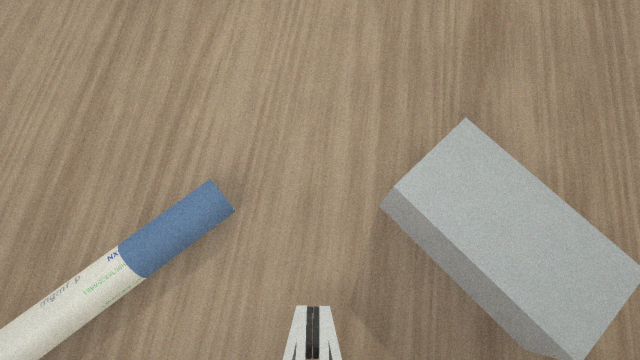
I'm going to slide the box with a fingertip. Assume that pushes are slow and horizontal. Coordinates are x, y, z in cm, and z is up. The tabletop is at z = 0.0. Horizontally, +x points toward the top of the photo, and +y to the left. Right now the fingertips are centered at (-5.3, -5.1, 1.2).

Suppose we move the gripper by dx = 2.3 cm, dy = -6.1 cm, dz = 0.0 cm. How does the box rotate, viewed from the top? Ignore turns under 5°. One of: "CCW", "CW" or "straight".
straight

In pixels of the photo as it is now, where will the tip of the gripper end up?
(477, 246)
